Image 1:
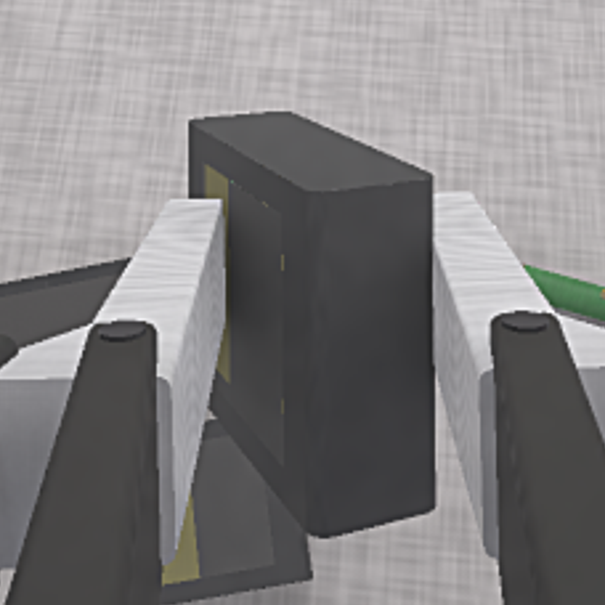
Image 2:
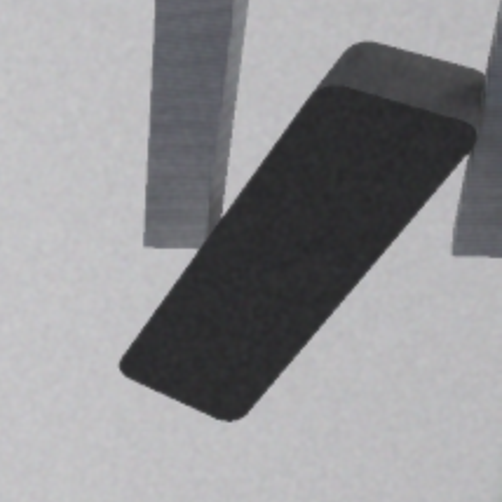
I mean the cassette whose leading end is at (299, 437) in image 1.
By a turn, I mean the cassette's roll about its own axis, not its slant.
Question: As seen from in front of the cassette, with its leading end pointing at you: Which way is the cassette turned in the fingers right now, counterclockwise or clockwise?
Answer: clockwise
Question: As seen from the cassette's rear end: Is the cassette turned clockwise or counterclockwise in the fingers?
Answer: counterclockwise
